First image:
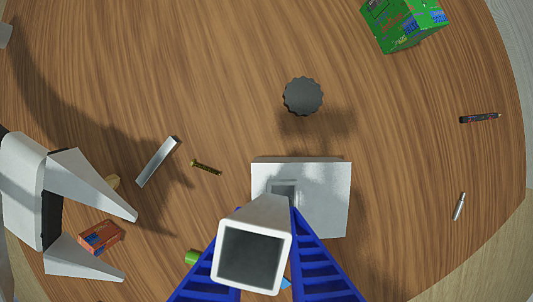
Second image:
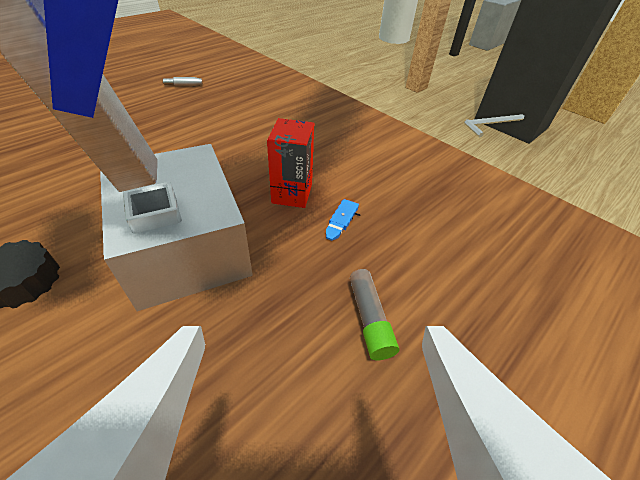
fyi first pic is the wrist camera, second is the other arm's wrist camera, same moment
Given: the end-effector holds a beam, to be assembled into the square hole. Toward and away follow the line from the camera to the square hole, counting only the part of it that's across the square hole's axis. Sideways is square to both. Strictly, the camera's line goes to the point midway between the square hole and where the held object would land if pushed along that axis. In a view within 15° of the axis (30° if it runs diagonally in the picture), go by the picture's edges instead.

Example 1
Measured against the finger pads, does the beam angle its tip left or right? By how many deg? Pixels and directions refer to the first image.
right, 5 degrees
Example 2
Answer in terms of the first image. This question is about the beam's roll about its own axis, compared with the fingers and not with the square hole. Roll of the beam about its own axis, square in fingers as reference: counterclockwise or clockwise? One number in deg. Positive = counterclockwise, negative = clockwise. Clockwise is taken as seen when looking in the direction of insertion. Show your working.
Across its tip, its midline runs from (261, 204) to (286, 209)
Square in the fingers, that would run from (260, 206) to (286, 206)
So it's rolled about 11° clockwise
So: -11
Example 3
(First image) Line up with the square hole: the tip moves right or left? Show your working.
Tip at (273, 206), square hole at (282, 197)
Gap along the axis ≈ 18.1 mm
Pushed straight in, it lands at (272, 198)
Its miss has a component of 10.1 px left
Scale that way ≈ 1.51 px/mm
Offset = 10.1 / 1.51 = 6.7 mm
So: right
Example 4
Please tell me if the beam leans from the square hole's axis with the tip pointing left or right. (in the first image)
right
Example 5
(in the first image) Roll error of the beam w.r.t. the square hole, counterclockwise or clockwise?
clockwise
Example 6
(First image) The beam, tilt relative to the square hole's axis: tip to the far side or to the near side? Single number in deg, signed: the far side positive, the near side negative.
12
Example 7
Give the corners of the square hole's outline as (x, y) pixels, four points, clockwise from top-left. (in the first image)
(271, 186), (294, 185), (294, 208), (271, 208)
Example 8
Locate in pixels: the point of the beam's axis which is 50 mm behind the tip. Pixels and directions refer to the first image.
(265, 225)
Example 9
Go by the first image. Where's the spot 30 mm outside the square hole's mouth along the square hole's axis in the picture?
(286, 213)
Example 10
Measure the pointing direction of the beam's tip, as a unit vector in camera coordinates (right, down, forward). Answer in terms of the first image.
[0.09, 0.12, 0.99]
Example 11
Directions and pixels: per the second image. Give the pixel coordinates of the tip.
(138, 174)
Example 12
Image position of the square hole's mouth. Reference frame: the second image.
(149, 199)
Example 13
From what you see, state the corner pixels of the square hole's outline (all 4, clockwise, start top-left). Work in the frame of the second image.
(129, 193), (165, 185), (169, 206), (132, 214)
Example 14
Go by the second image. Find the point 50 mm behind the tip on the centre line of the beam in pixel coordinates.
(44, 47)
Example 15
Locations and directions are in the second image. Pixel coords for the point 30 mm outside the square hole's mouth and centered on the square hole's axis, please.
(125, 139)
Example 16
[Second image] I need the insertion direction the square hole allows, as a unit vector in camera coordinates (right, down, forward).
[-0.05, 0.68, 0.73]
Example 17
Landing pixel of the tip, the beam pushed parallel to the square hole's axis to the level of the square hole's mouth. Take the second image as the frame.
(152, 208)
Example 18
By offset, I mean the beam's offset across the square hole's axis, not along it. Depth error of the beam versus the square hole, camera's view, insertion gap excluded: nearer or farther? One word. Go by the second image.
nearer
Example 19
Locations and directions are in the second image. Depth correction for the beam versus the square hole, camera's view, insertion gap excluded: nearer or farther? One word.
farther
